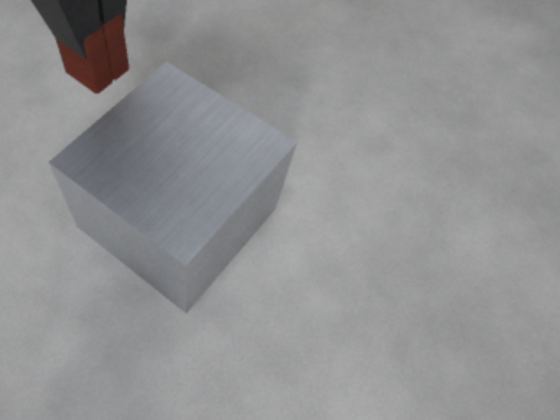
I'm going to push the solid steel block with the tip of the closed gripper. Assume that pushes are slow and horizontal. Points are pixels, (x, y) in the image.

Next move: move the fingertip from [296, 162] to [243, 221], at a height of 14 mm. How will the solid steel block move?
It slides, and turns clockwise by about 30° (seen from above).
